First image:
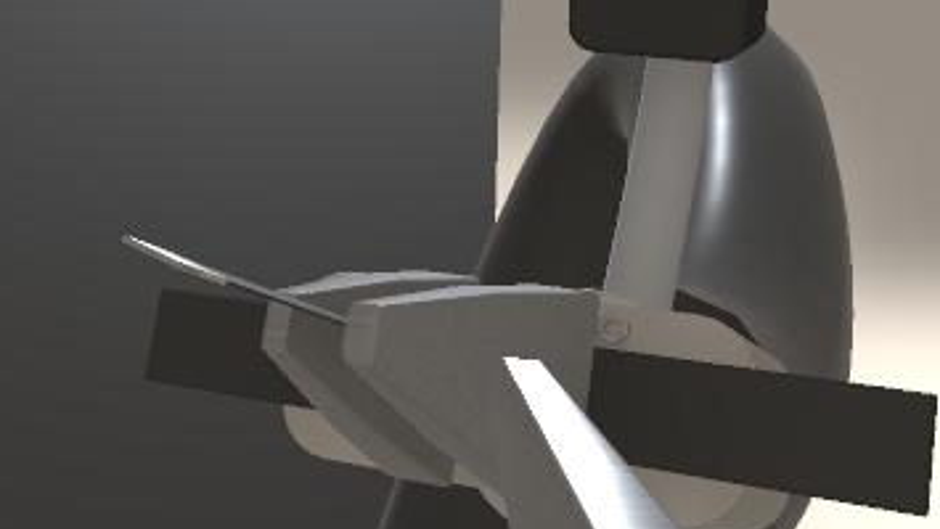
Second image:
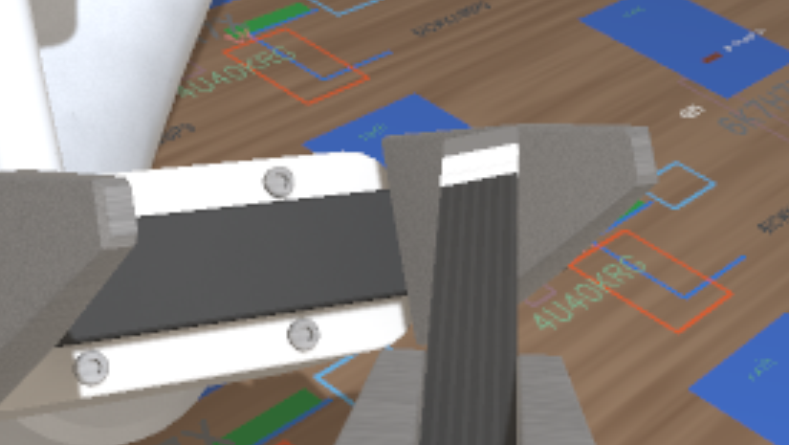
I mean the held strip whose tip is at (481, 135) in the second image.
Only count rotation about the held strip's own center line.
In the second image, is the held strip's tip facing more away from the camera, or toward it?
away
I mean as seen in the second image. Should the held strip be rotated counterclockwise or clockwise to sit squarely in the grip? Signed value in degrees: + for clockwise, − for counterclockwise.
15
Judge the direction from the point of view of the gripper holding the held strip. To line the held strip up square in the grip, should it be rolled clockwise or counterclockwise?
clockwise
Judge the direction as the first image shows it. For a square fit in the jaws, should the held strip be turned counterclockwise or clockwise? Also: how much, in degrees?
counterclockwise, 15°
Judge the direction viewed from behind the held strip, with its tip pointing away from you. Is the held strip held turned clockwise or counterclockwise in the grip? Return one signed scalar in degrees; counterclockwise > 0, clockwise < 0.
15
